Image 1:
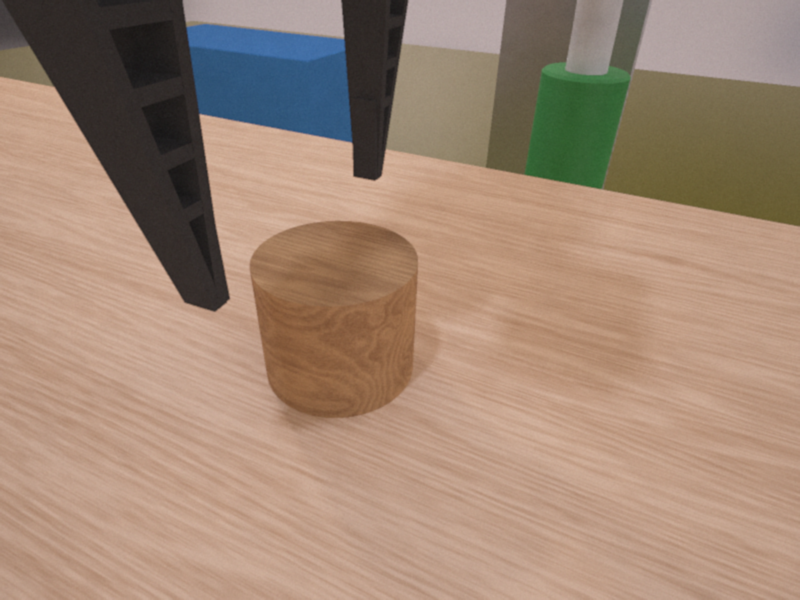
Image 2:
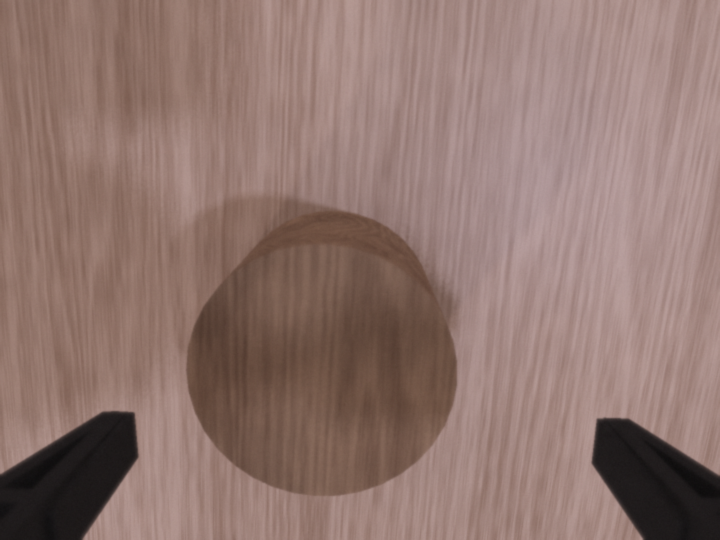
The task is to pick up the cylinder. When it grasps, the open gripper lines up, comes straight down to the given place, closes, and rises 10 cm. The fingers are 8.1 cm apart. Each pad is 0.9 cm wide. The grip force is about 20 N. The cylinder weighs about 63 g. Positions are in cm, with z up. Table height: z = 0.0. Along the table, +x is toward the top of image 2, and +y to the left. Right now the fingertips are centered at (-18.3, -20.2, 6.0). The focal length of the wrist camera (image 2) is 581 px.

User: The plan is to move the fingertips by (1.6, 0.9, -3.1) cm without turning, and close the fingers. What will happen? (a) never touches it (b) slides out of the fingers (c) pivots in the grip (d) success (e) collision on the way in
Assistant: d

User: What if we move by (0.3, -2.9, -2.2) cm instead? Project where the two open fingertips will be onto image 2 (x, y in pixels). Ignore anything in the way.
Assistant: (311, 368) and (693, 373)

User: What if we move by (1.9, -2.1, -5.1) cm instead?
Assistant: (288, 264) and (606, 268)
